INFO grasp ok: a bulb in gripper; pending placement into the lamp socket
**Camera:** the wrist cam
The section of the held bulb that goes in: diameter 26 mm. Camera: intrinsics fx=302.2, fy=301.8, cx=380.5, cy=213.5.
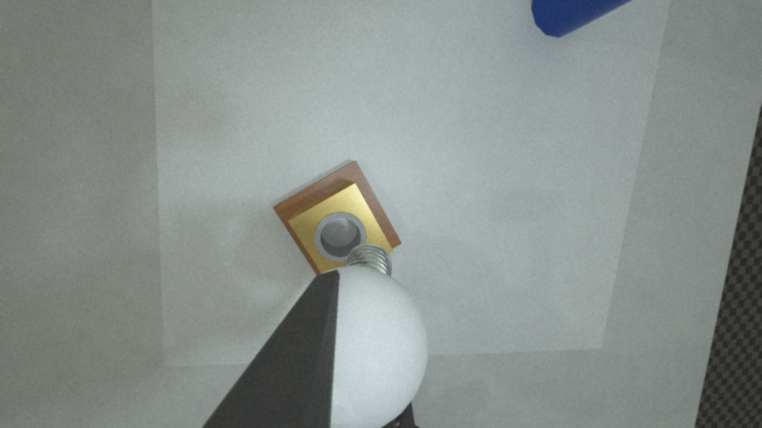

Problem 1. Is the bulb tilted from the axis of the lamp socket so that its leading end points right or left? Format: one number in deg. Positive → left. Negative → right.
-17
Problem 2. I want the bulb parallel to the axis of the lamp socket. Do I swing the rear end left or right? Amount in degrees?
right, 17°
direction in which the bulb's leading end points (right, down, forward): [0.07, -0.35, 0.94]
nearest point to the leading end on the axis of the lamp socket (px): [344, 253]
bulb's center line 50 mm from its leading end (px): [355, 326]
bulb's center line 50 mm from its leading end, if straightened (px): [387, 303]
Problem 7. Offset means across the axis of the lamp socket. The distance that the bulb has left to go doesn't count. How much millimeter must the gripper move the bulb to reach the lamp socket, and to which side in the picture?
11.4 mm to the left
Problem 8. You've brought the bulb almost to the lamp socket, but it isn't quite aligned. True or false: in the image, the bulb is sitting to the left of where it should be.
False
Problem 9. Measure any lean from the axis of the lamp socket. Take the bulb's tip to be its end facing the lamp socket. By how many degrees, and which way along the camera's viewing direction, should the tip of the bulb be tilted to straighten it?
7° away from the camera
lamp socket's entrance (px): [340, 237]
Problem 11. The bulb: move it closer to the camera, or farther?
Closer
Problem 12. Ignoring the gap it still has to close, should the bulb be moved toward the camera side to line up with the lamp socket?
Yes
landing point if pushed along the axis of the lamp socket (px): [361, 245]
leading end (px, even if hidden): [369, 263]
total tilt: 18°
